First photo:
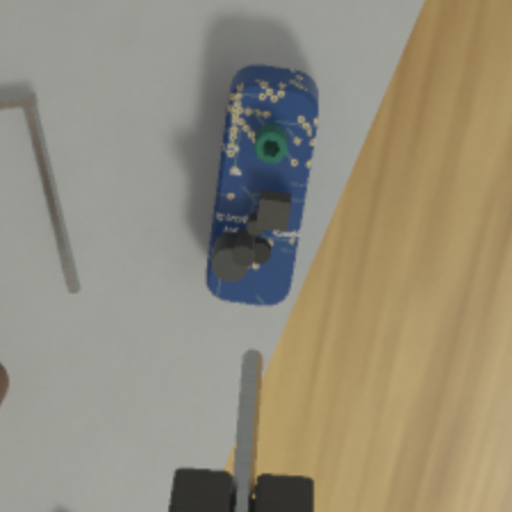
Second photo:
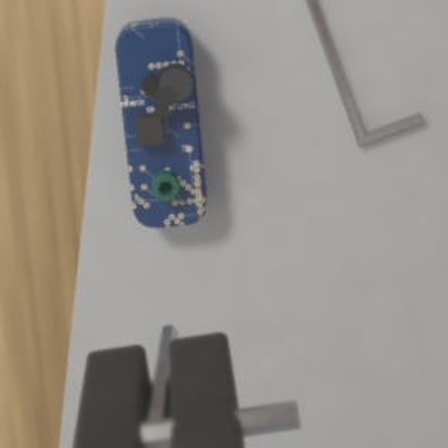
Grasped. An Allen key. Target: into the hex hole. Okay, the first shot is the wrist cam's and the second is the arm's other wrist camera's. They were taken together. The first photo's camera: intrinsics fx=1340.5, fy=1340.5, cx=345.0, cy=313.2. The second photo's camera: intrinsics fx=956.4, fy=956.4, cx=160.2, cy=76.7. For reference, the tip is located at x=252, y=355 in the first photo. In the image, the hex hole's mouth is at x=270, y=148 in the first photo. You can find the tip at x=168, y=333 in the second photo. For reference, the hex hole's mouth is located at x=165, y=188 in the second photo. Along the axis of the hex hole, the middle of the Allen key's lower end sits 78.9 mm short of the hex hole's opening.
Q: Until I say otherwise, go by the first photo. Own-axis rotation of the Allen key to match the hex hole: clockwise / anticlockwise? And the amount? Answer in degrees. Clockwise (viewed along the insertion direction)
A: Hard to tell from this view: probably between 20° clockwise and 10° anticlockwise. I'd look again from closer, or from another side.
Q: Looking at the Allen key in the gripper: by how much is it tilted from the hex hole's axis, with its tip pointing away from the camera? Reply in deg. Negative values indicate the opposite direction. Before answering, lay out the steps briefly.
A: If it were straight, the Allen key would be seen about 31° from end-on
It's seen about 43° from end-on
Its tail end leans 43 - 31 = 12° further from the camera, so its tip points nearer to the camera
Final answer: -12
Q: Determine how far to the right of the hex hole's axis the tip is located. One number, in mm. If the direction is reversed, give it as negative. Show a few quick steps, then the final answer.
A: Tip at x=252, y=355, hex hole at x=270, y=148
Gap along the axis ≈ 78.9 mm
Pushed straight in, it lands at x=269, y=150
Its miss has a component of 0.5 px to the left
Scale that way ≈ 5.02 px/mm
Offset = 0.5 / 5.02 = 0.1 mm
Final answer: -0.1
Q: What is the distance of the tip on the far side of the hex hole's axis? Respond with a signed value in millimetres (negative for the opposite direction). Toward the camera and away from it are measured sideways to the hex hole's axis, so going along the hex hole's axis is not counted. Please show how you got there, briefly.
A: The first photo: tip at x=252, y=355, hex hole at x=270, y=148
The second photo: tip at x=168, y=333, hex hole at x=165, y=188
Let g be the gap along the axis, d the offset away from the first photo's camera, and s the offset to the right in the first photo
s ≈ -0.1 mm
In the first photo it looks 30.7 mm out along the axis: 0.38 g + 0.92 d = 30.7
In the second photo it looks 22.8 mm out along the axis: 0.29 g - 0.95 d + 0.13 s = 22.8
Solving: g = 79.9 mm, d = 0.4 mm
Final answer: 0.4
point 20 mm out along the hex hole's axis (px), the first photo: x=267, y=189
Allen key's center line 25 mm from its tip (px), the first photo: x=243, y=482
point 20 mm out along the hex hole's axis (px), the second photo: x=166, y=215
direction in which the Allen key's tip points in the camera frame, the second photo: [0.04, 0.02, 1.00]
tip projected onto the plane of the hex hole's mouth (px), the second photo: x=166, y=187
